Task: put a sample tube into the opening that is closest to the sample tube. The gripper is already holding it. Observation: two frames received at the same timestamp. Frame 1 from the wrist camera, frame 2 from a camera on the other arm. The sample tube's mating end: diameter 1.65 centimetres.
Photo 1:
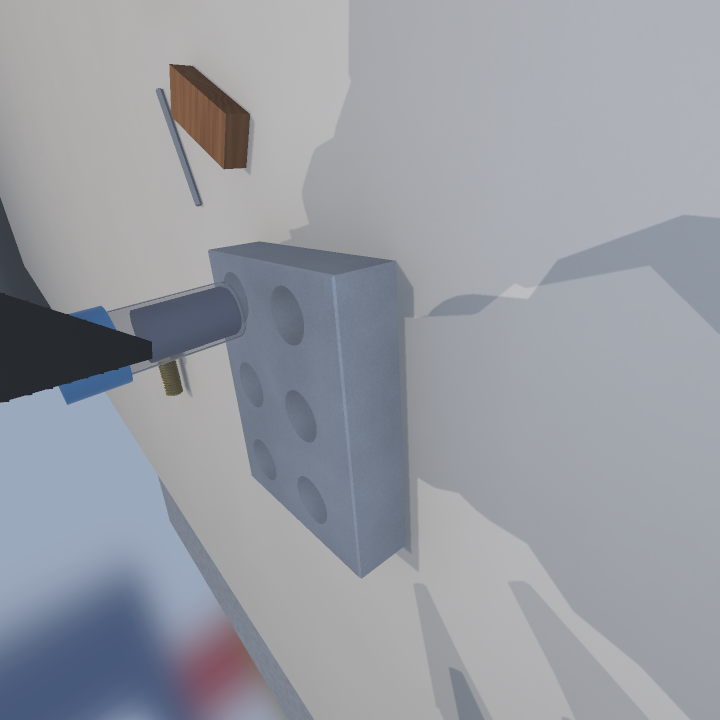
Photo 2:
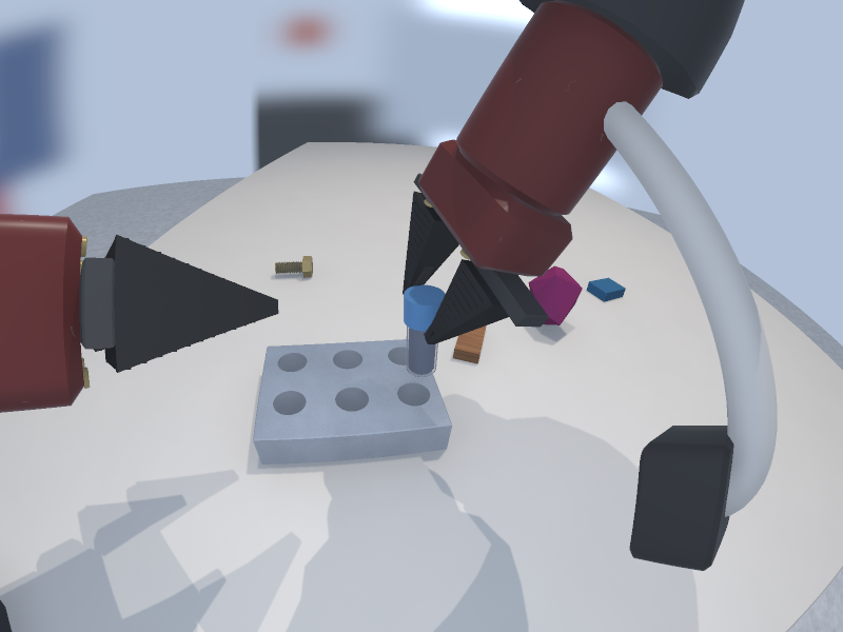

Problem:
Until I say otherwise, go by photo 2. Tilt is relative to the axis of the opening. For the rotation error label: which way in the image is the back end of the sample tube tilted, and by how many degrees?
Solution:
Left, 3°
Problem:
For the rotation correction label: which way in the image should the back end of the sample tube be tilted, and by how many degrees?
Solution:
Right, 3°
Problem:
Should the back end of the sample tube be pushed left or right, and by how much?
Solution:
Right, 3°
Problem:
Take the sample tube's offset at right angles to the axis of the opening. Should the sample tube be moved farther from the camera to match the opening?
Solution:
No
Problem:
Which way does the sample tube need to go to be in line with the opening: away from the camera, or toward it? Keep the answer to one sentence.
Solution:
It needs to go toward the camera.
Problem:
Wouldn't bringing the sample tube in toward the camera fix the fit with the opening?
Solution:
Yes
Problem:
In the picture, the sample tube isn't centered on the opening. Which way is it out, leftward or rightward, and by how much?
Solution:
Rightward, 2.3 mm
